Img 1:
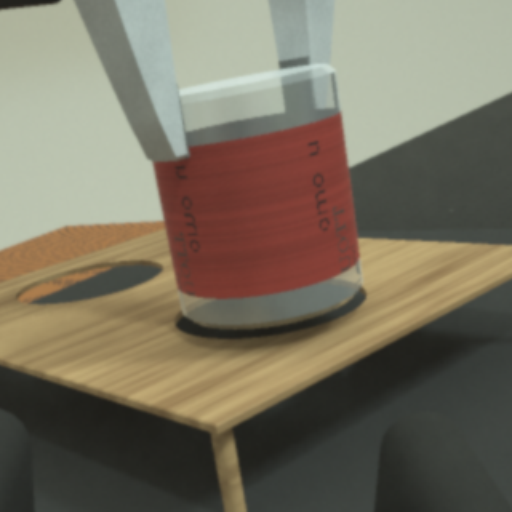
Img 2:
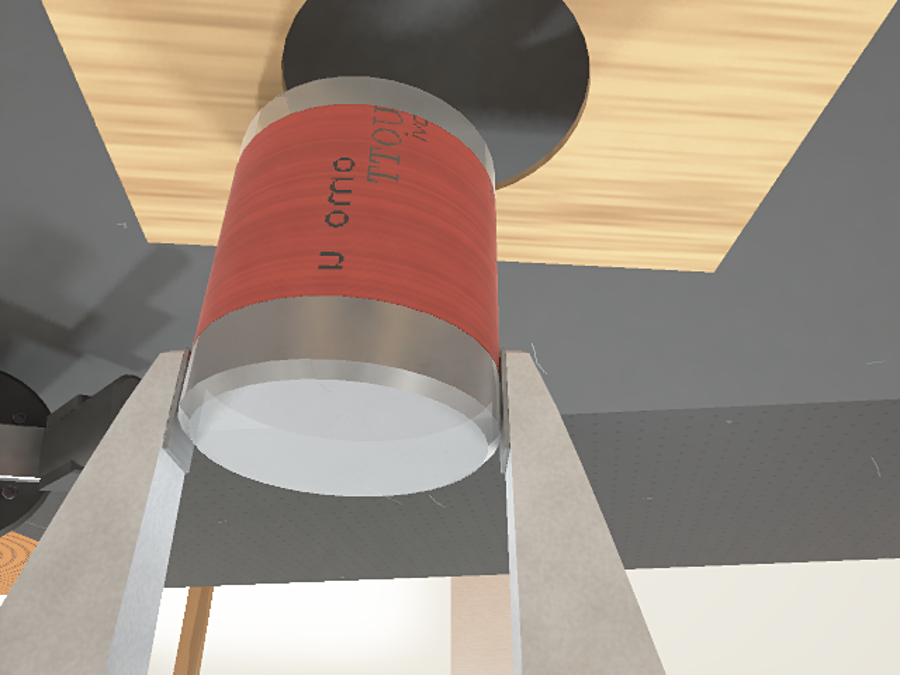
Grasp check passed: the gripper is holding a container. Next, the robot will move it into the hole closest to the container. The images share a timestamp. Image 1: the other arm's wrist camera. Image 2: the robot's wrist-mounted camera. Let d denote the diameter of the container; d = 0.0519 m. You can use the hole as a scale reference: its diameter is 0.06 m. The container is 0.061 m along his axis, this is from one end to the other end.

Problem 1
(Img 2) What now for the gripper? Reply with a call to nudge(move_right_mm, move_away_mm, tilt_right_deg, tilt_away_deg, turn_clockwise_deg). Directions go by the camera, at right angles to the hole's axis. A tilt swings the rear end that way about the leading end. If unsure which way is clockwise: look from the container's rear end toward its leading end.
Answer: nudge(12.6, -15.3, 1, 0, 0)
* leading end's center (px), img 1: x=271, y=299
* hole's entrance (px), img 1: x=268, y=305
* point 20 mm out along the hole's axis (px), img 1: x=259, y=243
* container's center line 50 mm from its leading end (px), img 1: x=243, y=123
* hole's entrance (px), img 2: x=436, y=95
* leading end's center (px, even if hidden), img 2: x=370, y=173
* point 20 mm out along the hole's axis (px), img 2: x=435, y=169
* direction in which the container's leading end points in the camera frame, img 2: [0.02, -0.85, 0.52]
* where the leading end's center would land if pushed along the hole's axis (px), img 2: x=372, y=148
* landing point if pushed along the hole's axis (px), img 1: x=275, y=324
